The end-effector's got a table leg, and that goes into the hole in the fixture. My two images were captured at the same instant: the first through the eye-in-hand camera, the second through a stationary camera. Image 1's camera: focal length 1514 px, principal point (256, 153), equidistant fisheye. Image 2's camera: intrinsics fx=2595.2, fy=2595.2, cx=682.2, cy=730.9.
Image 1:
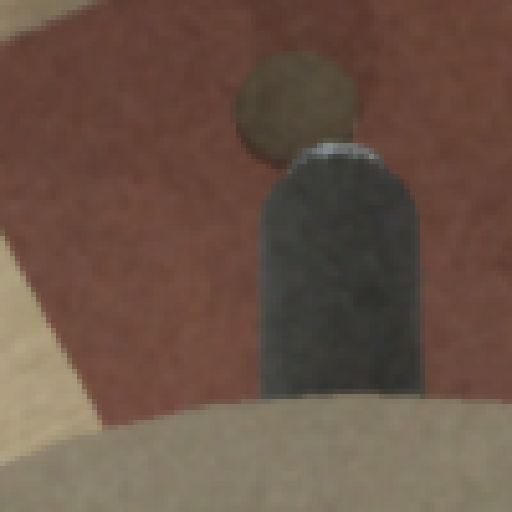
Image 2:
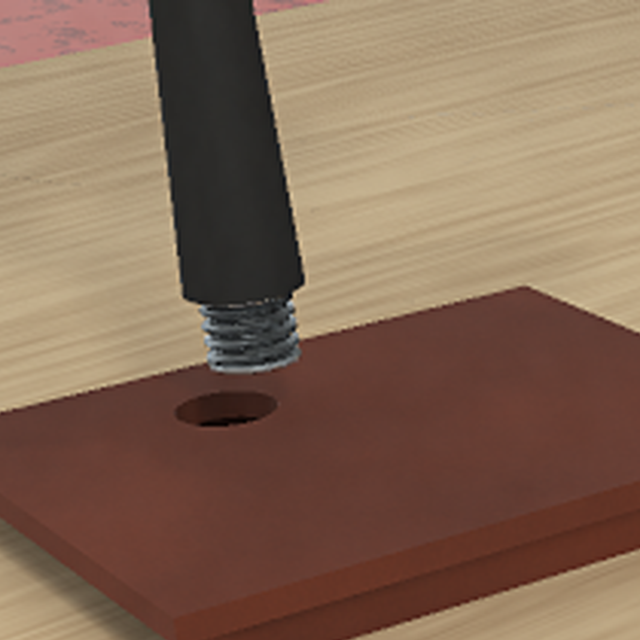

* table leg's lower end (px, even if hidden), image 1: (338, 196)
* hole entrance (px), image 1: (297, 113)
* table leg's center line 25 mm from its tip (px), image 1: (339, 270)
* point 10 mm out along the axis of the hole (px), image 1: (298, 137)
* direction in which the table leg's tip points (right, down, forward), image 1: [0.05, -0.31, 0.95]
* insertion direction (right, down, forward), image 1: [0.01, -0.34, 0.94]
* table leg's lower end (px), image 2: (255, 361)
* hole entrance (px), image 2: (226, 408)
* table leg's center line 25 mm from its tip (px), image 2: (232, 212)
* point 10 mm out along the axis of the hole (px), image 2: (219, 352)
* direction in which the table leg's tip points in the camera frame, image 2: [0.07, 0.90, 0.43]
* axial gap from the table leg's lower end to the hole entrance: 10.5 mm
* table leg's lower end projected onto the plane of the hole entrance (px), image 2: (261, 420)
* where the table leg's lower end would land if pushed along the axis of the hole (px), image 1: (335, 168)

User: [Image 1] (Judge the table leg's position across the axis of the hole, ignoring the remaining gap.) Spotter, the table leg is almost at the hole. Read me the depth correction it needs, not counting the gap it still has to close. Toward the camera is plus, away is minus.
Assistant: +8.5 mm

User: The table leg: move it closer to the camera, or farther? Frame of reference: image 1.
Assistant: Closer

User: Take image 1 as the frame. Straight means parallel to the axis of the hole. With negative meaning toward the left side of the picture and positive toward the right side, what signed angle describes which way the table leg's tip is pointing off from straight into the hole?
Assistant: +2°

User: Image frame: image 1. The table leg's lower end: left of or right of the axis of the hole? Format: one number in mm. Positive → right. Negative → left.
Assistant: 4.6

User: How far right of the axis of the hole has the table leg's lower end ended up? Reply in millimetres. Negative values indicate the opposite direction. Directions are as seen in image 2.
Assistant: 5.6

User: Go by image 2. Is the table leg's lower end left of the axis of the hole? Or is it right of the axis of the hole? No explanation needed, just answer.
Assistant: right
